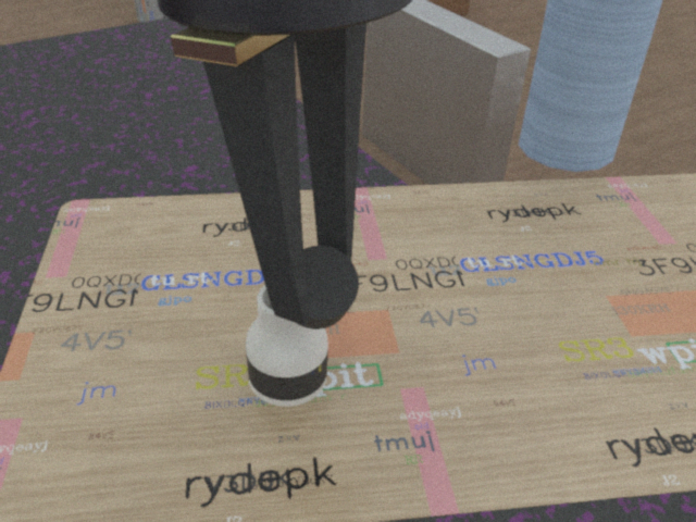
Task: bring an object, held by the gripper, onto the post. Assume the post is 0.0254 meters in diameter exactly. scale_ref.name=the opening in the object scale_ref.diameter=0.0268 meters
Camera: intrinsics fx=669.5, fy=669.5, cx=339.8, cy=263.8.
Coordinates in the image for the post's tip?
[285, 296]
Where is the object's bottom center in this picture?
[315, 294]
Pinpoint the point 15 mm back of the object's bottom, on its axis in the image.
[319, 284]
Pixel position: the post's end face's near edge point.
[285, 314]
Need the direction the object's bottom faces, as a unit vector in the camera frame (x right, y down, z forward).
[-0.16, 0.31, 0.94]
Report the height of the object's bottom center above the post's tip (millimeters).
11 mm
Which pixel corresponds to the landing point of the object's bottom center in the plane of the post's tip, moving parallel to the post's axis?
[315, 312]
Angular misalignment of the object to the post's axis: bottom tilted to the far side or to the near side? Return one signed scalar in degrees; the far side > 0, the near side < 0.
34
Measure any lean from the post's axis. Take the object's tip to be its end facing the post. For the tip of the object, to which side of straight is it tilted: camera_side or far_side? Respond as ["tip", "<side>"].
["tip", "far_side"]
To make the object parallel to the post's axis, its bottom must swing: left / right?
right
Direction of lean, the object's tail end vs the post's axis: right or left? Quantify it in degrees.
right, 6°
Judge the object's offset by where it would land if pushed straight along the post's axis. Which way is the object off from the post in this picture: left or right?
right
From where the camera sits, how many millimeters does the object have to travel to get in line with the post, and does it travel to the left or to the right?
13 mm, to the left
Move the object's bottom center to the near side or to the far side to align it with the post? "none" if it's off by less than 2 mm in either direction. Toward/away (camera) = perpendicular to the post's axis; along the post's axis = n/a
far side
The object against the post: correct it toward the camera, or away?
away
